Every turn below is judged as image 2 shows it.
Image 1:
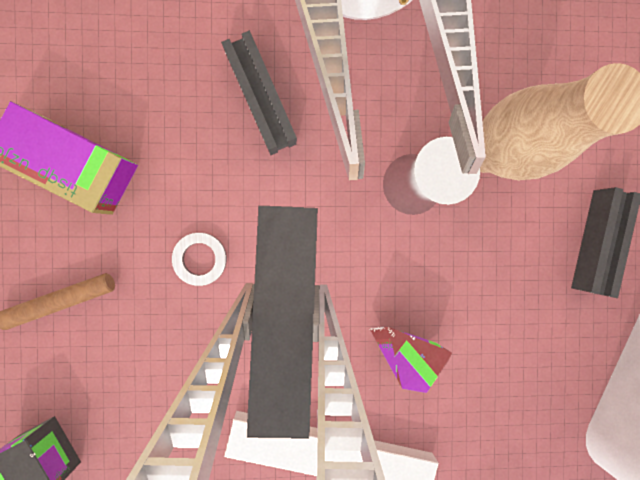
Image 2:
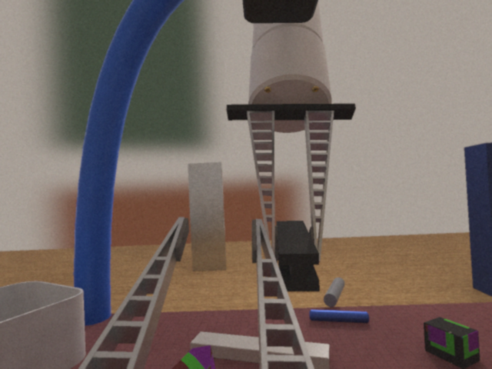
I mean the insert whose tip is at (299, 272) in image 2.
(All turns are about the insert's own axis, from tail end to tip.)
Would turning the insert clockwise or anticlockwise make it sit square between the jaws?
clockwise
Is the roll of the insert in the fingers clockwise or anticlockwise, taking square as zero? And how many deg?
2.7° anticlockwise
